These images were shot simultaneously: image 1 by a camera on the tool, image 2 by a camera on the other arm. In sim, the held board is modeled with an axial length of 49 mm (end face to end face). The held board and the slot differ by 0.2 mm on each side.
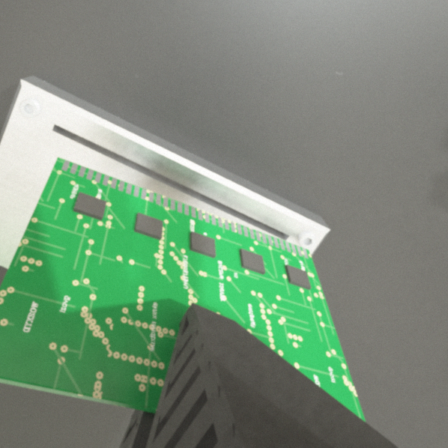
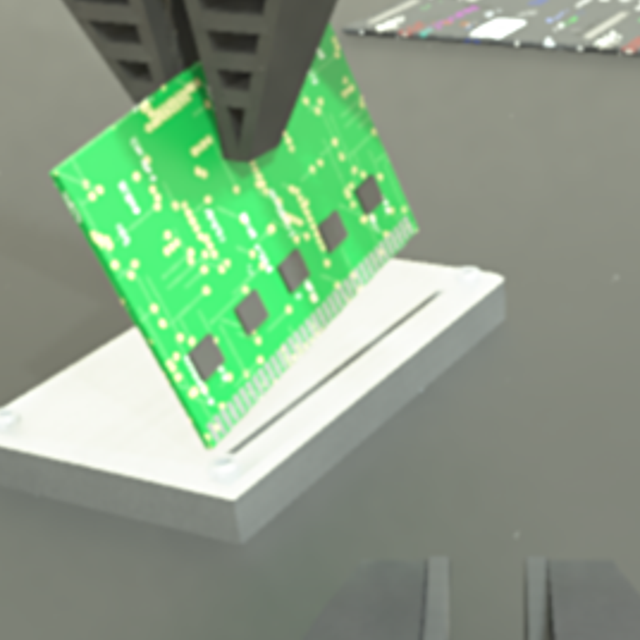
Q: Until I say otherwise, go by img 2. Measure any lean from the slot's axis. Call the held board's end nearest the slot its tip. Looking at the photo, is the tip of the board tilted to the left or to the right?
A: To the right.
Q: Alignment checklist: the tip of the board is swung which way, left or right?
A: right
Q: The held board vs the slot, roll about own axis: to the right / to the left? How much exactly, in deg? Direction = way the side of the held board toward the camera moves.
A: 0.0°
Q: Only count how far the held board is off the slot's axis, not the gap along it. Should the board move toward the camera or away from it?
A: away
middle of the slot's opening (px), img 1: [175, 185]
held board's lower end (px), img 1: [194, 209]
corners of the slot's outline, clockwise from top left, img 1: [58, 125], [286, 234], [282, 239], [55, 132]
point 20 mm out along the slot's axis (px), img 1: [173, 217]
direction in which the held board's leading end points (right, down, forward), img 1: [0.00, -0.60, 0.80]
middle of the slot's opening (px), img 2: [346, 364]
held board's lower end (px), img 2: [321, 330]
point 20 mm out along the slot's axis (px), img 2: [334, 260]
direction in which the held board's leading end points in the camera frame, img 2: [0.36, 0.76, 0.55]
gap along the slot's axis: 9.1 mm
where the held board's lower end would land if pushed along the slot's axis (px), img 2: [327, 377]
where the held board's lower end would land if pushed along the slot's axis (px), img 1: [194, 195]
